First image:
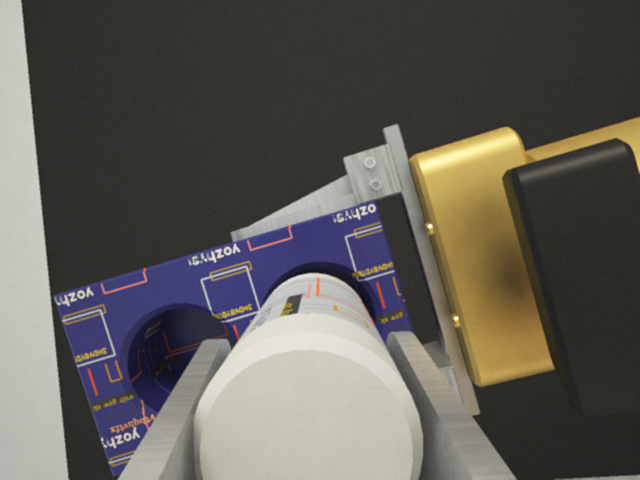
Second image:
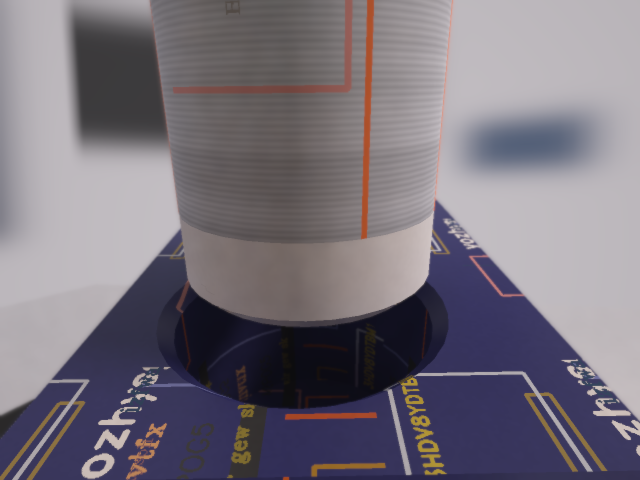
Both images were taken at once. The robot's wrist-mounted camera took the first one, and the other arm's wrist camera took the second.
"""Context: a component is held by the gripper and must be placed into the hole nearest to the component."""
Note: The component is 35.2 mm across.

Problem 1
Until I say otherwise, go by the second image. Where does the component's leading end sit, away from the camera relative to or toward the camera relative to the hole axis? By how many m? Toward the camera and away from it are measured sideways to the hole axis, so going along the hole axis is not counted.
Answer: 0.0023 m away
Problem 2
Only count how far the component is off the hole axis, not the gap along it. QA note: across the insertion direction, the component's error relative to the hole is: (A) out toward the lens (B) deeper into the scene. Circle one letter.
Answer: B
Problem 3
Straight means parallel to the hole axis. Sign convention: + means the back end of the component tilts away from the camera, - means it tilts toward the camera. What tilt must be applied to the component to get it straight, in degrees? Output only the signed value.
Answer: -2.1
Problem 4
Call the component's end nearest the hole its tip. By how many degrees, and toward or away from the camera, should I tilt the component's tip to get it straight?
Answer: 2.1 degrees, away from the camera.
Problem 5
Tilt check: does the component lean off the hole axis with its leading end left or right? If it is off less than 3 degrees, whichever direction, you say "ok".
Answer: ok
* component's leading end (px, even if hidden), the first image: (314, 326)
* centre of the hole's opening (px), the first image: (321, 323)
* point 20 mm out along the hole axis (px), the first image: (323, 339)
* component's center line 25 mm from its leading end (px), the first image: (312, 349)
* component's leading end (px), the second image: (309, 271)
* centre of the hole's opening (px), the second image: (303, 303)
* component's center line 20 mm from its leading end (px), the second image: (306, 137)
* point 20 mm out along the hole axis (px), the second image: (299, 173)
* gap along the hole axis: 0.0042 m
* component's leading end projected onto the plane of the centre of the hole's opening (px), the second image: (309, 295)
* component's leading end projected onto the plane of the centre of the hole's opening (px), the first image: (314, 323)
